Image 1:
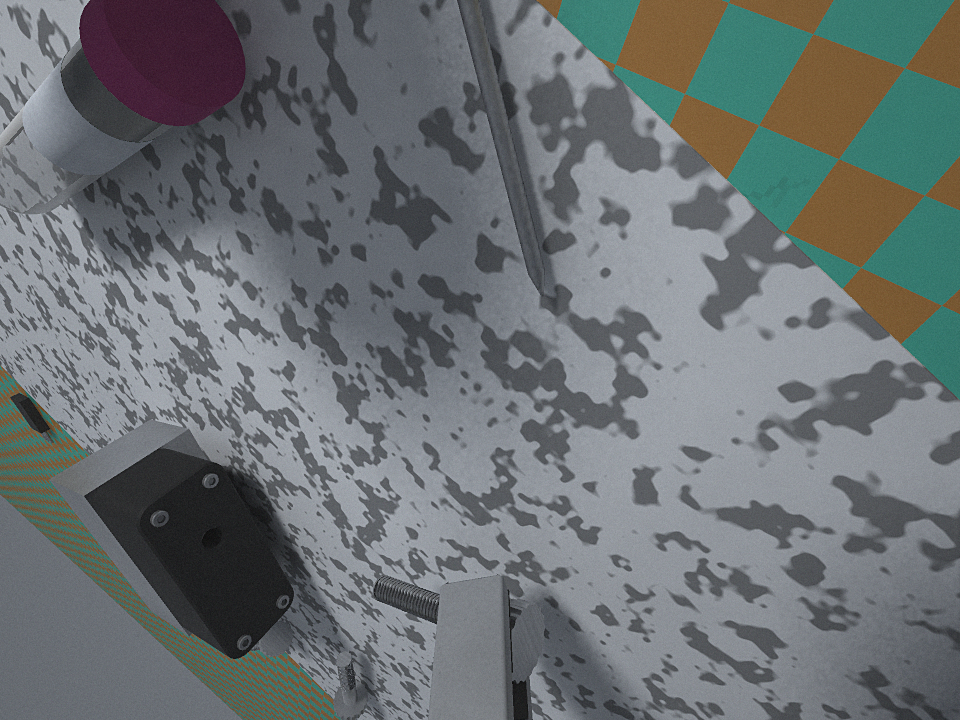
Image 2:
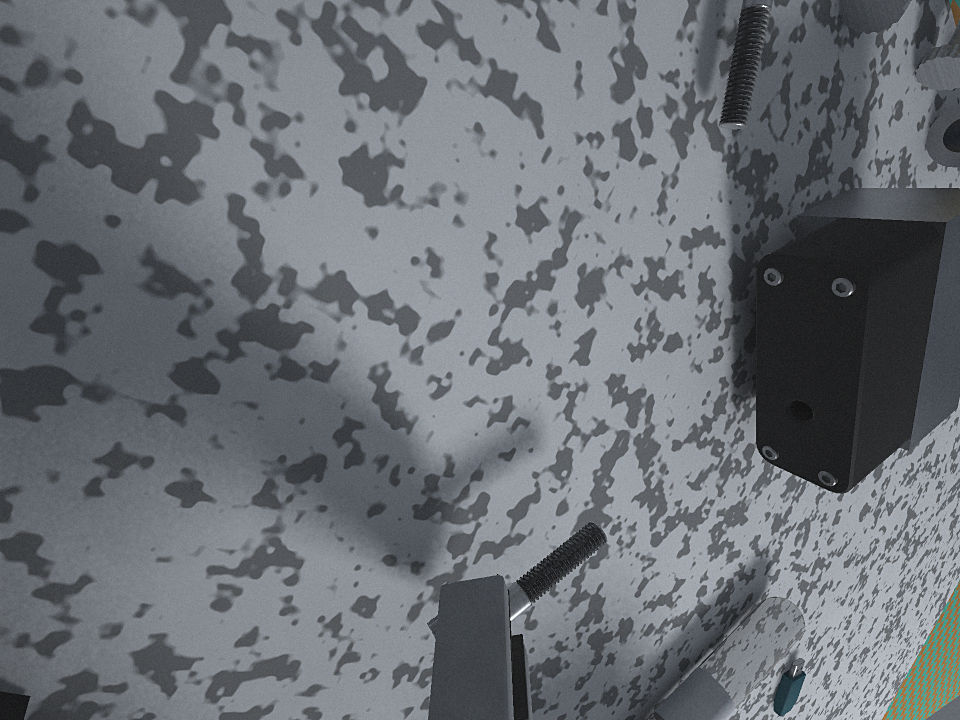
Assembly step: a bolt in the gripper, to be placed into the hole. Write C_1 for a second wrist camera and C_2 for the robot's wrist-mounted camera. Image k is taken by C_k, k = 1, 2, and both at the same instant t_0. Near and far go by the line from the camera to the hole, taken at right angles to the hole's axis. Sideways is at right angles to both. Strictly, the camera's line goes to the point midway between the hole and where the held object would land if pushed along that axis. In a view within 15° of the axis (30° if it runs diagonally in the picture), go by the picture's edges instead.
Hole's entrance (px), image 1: (213, 539)
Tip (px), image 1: (381, 587)
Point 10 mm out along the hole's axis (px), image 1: (232, 547)
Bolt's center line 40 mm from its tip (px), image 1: (518, 639)
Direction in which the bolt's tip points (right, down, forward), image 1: [-0.81, 0.00, 0.59]
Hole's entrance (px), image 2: (799, 412)
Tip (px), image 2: (598, 531)
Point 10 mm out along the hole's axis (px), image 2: (775, 429)
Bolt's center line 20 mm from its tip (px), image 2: (531, 586)
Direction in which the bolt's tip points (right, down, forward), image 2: [0.81, -0.47, 0.35]
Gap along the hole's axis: 6.62 cm
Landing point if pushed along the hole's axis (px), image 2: (779, 405)
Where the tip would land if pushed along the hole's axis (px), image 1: (228, 525)
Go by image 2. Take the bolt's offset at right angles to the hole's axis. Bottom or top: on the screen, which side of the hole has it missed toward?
top
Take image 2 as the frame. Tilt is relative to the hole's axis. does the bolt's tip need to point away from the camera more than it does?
yes
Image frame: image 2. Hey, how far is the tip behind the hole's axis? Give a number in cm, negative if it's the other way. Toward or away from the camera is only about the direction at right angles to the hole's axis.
+0.35
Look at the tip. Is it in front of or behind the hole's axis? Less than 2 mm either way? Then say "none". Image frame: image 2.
Behind
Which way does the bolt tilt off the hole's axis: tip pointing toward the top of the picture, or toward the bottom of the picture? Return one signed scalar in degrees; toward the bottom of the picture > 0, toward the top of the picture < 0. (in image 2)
-4
